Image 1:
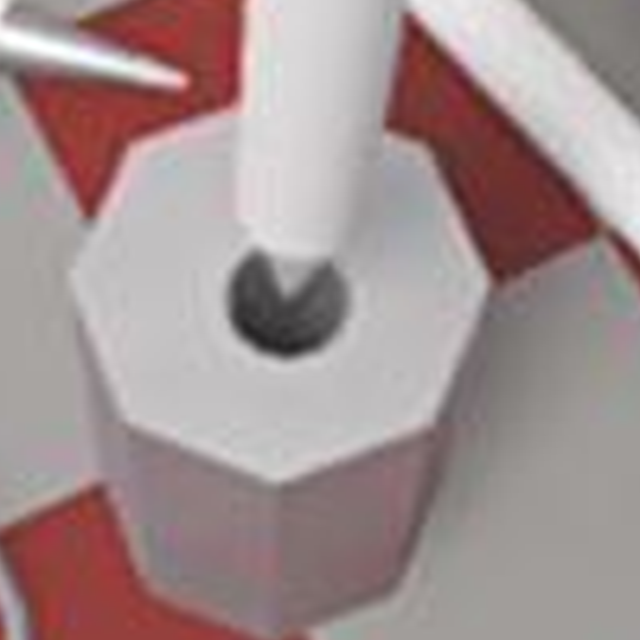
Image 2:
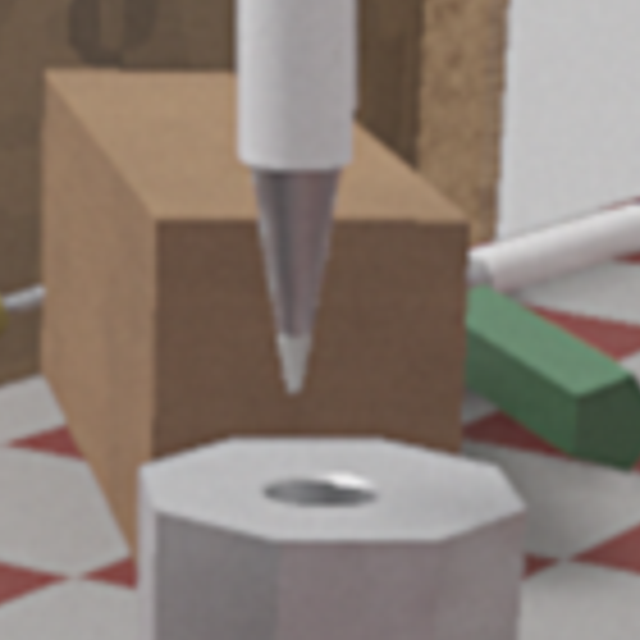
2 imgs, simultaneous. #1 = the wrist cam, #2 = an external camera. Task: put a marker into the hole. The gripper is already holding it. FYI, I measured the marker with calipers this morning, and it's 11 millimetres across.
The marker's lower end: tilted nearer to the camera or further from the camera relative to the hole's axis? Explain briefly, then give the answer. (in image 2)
If it were straight, the marker would be seen about 76° from end-on
It's seen about 73° from end-on
Its tail end leans 76 - 73 = 3° nearer to the camera, so its lower end points further from the camera
Answer: Further

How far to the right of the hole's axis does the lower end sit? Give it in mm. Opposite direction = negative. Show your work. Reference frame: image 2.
Lower end at [294, 390], hole at [320, 491]
Gap along the axis ≈ 11.1 mm
Pushed straight in, it lands at [290, 495]
Its miss has a component of 30.1 px to the left
Scale that way ≈ 9.78 px/mm
Offset = 30.1 / 9.78 = 3.1 mm
Answer: -3.1

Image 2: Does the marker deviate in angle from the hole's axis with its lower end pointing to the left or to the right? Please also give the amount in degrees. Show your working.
Lower end at [294, 390]
30 mm back along its center line: [296, 96]
If it were straight, that would be at [304, 94]
The difference has a component of 7.2 px to the left
At about 10.21 px/mm, that's 7.2 / 10.21 = 0.7 mm
Its tail end leans asin(0.7 / 30) = 1° that way, so its lower end points to the right
Answer: Right, 1°

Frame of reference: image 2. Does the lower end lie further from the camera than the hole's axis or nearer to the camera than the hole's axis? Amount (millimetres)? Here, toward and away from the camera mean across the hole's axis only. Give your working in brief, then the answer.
Image 2: lower end at [294, 390], hole at [320, 491]
Image 1: lower end at [289, 291], hole at [287, 298]
Let g be the gap along the axis, d the offset away from image 2's camera, and s the offset to the right in image 2
s ≈ -3.1 mm
In image 2 it looks 10.2 mm out along the axis: 0.96 g + 0.27 d = 10.2
In image 1 it looks 0.1 mm across the axis (right is positive): -0.87 d + 0.49 s = 0.1
Solving: g = 11.1 mm, d = -1.9 mm
Answer: Nearer, 1.9 mm
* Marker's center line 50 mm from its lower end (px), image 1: [317, 68]
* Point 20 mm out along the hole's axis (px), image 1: [290, 216]
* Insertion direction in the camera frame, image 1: [-0.05, 0.41, 0.91]
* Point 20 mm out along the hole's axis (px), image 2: [327, 301]
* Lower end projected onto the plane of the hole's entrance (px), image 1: [287, 333]

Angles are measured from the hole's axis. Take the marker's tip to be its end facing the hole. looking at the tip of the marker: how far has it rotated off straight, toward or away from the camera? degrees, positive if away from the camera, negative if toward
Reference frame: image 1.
+2°

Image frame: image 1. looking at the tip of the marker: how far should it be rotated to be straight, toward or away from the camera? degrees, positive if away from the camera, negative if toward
-2°
